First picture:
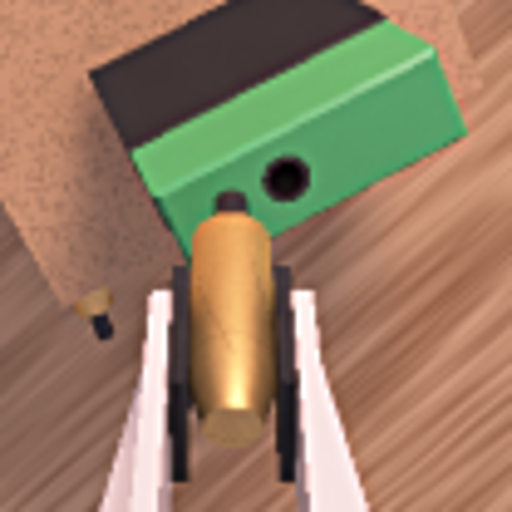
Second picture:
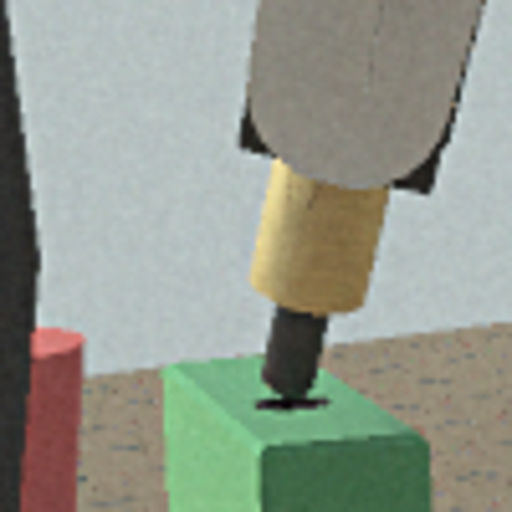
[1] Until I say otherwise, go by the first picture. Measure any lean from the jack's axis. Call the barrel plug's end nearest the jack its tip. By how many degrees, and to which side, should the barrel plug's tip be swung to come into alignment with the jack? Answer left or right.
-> 12 degrees, left

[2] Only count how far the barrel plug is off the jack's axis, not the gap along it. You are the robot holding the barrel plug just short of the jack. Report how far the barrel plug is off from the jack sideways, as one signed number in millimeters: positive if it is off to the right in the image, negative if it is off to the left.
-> -10.1 mm

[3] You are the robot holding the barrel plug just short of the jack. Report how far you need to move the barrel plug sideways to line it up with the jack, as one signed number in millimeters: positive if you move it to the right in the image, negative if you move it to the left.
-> +10.1 mm

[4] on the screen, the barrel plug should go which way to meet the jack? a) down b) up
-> b

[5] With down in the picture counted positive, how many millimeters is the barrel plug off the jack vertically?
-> 1.5 mm

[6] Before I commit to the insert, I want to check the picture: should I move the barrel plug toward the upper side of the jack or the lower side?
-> Move it toward the upper side in the picture.

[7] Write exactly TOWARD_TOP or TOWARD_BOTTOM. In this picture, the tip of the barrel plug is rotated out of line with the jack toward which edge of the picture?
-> TOWARD_TOP

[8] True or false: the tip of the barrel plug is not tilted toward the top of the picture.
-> False

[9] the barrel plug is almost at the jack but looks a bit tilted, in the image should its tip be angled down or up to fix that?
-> its tip should be angled down.
